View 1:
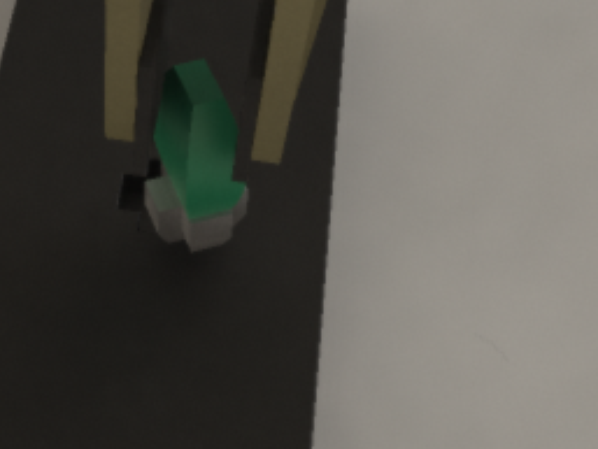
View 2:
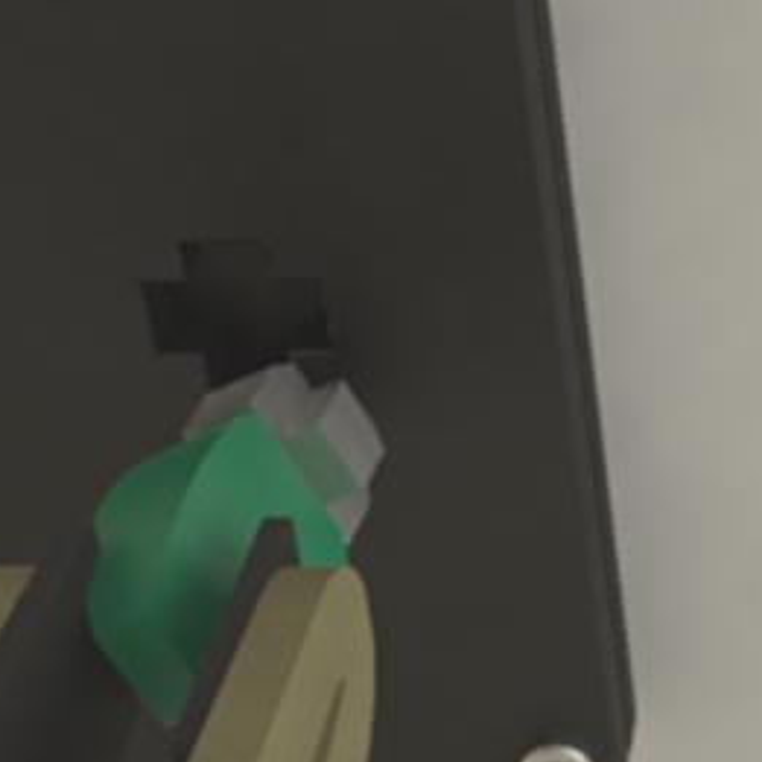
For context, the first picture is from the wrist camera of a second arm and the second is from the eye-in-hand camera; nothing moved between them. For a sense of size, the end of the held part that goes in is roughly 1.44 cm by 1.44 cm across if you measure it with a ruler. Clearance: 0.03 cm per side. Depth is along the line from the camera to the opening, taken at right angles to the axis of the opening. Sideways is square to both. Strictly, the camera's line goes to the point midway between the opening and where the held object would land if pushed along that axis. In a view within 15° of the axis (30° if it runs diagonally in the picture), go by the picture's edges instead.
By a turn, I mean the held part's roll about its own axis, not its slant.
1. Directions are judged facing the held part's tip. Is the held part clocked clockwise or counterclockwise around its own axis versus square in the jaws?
clockwise
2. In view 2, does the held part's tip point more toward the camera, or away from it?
away
